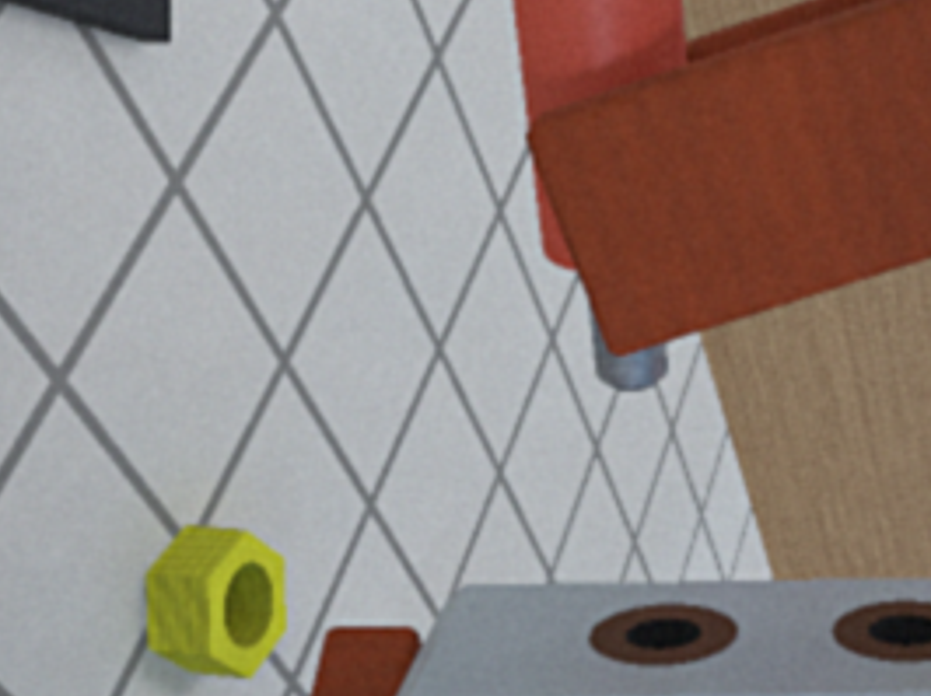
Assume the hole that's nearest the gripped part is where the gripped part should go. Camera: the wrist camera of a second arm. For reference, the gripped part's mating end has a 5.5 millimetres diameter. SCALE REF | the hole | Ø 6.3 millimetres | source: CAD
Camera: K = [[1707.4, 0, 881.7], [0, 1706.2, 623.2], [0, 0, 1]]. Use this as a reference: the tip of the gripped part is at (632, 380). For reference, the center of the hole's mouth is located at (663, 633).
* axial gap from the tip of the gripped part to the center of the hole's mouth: 21.3 mm
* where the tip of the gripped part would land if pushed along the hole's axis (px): (649, 634)

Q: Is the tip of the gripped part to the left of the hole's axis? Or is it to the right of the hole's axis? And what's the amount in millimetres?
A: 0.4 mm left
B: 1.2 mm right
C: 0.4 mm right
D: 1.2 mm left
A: D

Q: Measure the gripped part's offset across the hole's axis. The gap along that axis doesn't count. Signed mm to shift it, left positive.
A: -1.2 mm

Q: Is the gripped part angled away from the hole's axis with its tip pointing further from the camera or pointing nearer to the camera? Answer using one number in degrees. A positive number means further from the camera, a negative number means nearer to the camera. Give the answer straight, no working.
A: 11

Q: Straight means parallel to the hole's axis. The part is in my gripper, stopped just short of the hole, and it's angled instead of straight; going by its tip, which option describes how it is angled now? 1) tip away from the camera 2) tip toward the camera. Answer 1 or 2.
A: 1
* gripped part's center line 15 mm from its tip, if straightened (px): (619, 179)
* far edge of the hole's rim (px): (662, 618)
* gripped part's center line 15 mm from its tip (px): (615, 190)
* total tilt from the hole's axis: 11°
